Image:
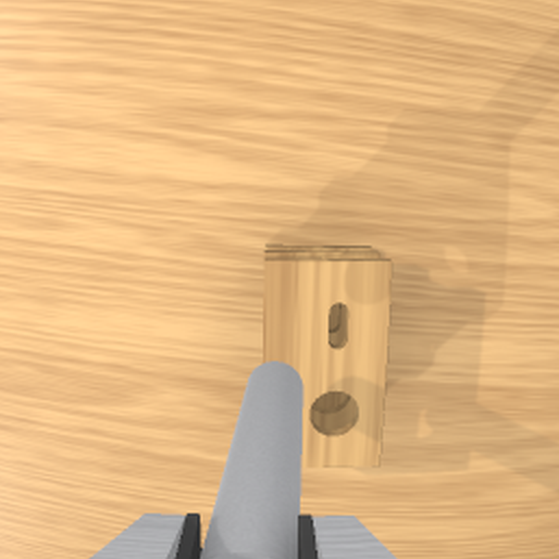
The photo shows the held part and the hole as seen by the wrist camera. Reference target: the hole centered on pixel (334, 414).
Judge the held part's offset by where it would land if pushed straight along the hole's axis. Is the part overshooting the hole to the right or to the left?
left
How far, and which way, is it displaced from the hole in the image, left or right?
15.5 mm left
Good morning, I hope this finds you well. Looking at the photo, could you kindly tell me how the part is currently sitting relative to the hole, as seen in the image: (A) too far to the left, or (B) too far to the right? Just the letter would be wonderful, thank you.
A
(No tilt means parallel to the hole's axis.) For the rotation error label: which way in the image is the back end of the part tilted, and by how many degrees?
Left, 4°
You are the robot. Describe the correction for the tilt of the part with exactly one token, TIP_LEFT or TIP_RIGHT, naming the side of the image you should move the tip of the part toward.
TIP_LEFT
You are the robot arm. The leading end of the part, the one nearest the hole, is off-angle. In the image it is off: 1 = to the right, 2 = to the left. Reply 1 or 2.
1
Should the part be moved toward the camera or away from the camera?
away from the camera
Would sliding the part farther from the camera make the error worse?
No
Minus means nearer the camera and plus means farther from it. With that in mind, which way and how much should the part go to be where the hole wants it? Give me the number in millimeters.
+19.8 mm
